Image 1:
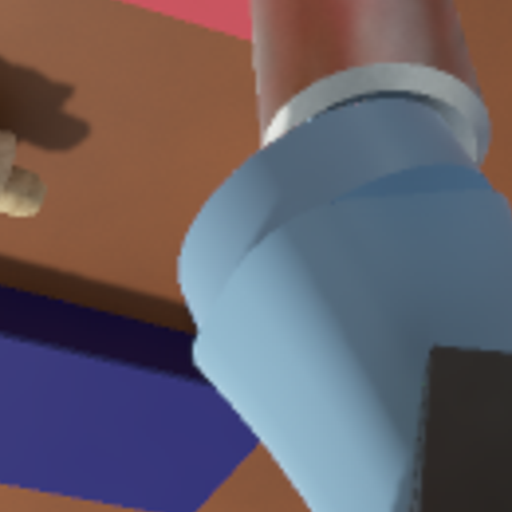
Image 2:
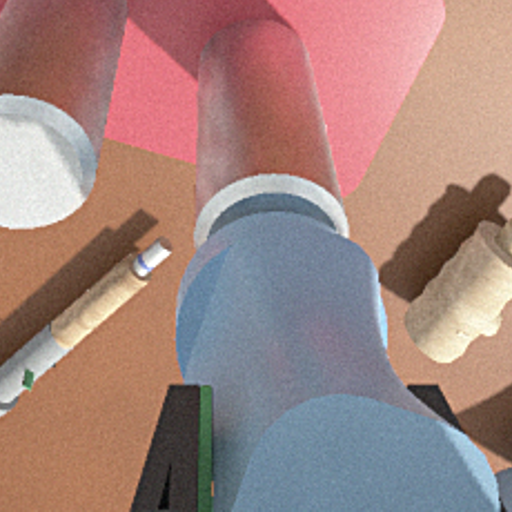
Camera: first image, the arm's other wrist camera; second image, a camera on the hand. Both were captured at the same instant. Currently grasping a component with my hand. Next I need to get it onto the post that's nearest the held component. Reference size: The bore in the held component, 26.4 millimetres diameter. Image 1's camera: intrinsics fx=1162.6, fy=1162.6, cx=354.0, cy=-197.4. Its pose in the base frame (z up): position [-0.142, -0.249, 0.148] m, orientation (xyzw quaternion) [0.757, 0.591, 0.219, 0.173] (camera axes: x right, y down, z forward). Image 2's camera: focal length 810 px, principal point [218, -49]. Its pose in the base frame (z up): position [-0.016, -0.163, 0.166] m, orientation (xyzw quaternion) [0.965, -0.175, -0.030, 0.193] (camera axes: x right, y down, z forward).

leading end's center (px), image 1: [320, 210]
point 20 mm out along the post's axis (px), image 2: [282, 347]
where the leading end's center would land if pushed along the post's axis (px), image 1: [314, 163]
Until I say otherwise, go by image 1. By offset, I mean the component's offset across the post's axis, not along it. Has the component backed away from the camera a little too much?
No
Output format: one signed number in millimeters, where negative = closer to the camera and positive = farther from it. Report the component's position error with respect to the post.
-1.6
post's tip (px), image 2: [272, 245]
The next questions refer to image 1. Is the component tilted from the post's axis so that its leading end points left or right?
left
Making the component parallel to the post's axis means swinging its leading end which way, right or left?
right
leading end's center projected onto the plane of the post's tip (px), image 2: [272, 279]
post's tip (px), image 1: [380, 162]
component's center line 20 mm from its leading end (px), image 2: [291, 376]
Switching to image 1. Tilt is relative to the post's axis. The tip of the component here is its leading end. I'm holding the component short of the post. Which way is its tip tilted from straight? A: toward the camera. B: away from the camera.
A
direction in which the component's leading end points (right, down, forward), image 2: [-0.04, -0.02, 1.00]
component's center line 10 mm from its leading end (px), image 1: [366, 289]
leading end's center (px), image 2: [275, 309]
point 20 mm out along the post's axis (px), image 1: [410, 325]
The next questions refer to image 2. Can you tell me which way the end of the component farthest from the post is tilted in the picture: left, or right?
Right
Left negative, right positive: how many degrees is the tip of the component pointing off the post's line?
-4°
